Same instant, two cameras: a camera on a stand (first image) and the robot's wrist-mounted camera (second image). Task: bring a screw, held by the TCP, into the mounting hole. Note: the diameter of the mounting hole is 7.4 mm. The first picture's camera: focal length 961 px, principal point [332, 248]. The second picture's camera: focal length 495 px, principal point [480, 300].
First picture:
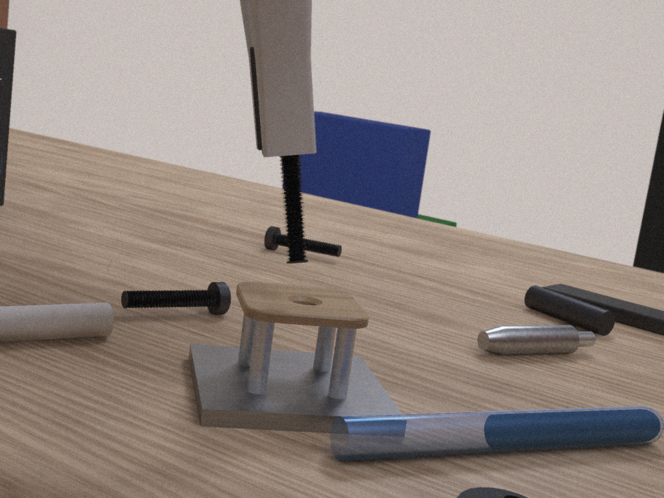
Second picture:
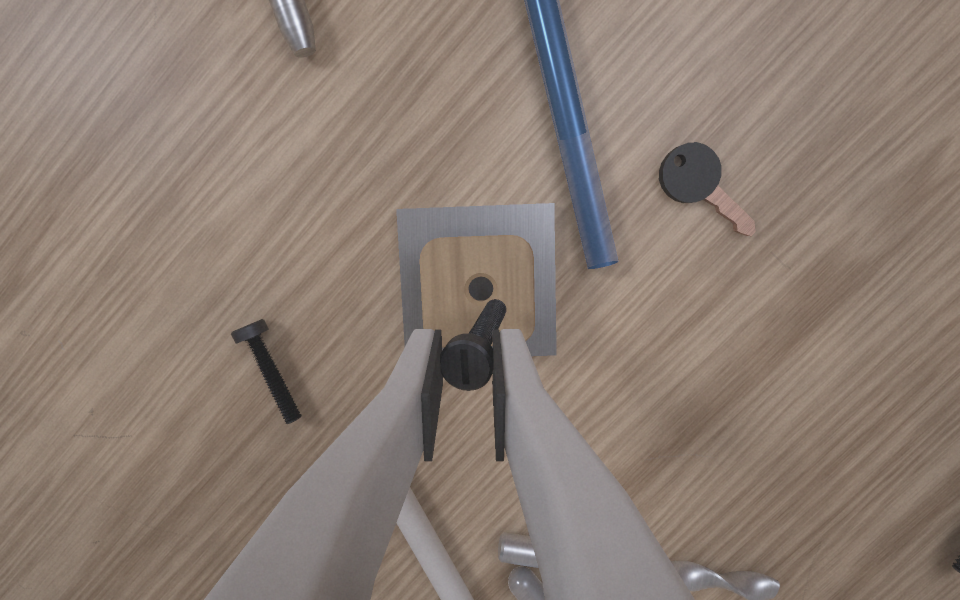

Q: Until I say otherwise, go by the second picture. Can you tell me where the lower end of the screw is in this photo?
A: [496, 309]
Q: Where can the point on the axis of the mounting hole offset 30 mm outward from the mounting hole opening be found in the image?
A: [481, 305]
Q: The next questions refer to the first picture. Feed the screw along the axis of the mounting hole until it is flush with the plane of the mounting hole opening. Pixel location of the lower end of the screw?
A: [292, 302]
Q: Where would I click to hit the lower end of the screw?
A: [297, 262]
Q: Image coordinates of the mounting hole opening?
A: [304, 300]
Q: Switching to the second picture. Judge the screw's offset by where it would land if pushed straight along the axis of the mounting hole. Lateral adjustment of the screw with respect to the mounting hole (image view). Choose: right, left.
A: Left
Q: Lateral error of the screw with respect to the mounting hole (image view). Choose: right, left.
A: Right
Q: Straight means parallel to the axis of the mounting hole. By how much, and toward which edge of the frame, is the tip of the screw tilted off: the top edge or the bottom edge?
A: 9.7° toward the top edge
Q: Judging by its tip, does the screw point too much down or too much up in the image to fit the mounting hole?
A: up
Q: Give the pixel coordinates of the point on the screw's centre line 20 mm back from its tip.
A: [481, 336]
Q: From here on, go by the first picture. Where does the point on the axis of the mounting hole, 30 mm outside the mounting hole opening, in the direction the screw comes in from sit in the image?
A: [319, 190]
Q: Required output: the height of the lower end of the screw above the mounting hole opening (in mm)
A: 10.8
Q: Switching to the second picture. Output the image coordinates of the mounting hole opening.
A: [480, 289]
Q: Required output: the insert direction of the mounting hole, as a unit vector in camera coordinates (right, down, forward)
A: [0.00, -0.15, 0.99]
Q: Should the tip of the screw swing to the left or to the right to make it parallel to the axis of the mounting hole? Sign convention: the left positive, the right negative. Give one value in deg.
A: 11.7
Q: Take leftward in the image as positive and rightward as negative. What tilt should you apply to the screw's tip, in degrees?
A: 11.7°
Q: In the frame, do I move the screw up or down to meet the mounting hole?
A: up
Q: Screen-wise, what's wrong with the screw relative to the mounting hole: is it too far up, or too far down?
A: It's too far down on the screen.
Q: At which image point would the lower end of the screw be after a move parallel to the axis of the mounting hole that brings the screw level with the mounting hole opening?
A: [494, 302]
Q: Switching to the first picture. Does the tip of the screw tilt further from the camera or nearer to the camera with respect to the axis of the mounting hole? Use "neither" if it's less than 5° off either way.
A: Nearer
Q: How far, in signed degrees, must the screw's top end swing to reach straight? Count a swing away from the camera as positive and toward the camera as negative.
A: -10.2°
